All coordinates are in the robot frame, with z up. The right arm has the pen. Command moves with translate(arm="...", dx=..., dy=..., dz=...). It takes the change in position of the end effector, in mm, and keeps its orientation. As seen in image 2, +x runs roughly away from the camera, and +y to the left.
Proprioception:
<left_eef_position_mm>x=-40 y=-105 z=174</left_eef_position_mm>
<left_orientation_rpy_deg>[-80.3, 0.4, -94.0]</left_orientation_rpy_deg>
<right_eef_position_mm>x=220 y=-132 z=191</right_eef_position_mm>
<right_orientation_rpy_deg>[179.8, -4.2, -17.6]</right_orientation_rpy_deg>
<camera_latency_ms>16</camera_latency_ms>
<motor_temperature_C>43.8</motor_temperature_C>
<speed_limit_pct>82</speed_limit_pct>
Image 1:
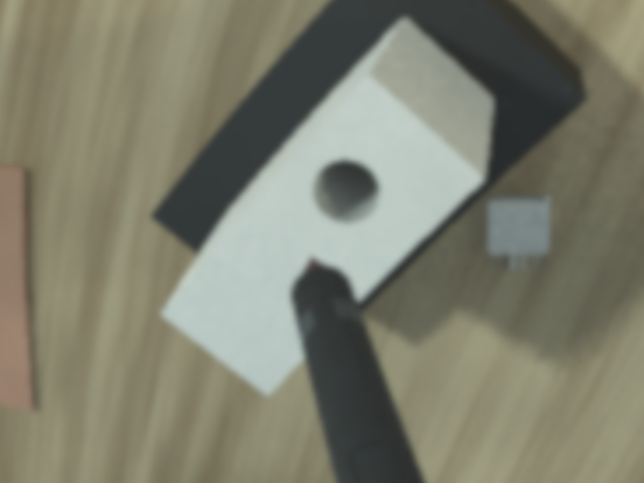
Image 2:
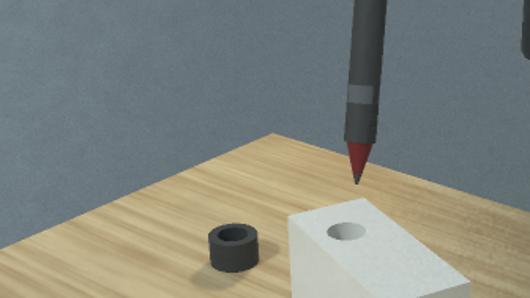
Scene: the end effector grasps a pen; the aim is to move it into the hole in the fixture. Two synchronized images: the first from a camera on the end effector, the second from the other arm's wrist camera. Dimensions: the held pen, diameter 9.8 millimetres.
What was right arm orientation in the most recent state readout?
[179.8, -4.2, -17.6]
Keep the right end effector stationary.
translate(arm="right", dx=0, dy=0, dz=0)
